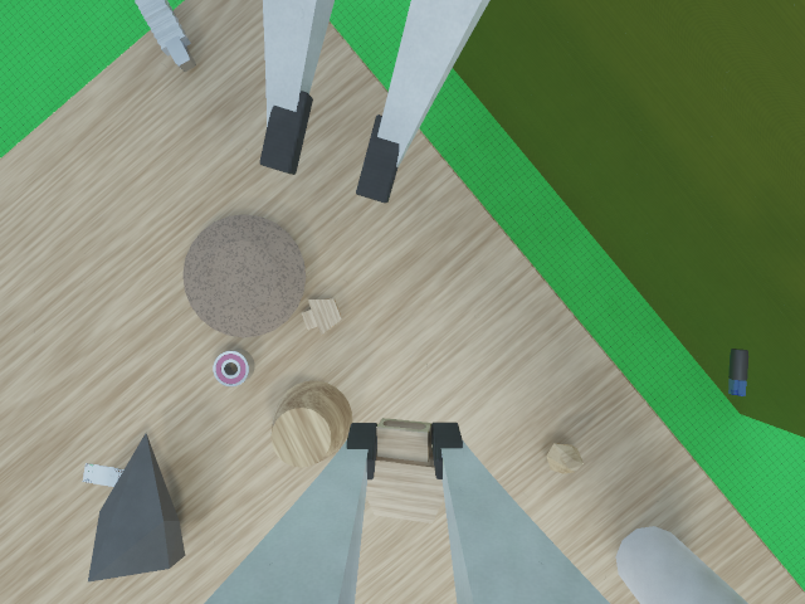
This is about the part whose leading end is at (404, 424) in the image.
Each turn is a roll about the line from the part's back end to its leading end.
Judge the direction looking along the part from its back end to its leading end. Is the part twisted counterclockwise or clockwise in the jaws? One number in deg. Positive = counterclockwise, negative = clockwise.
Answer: 12
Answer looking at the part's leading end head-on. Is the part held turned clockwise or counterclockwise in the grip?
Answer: clockwise
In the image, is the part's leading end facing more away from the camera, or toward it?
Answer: toward
